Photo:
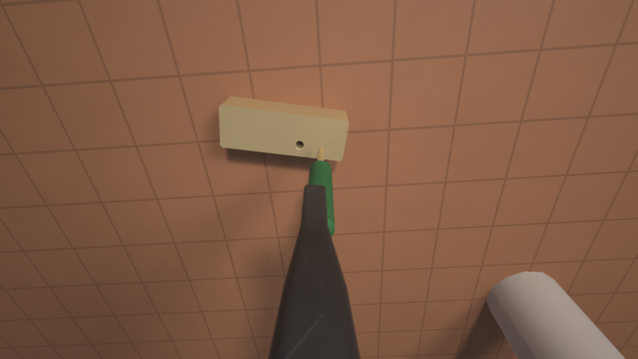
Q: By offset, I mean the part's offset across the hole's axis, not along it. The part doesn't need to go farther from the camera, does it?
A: Yes, it does.
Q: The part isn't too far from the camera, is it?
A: No, it isn't.
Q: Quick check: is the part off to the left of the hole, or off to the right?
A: It's off to the right.
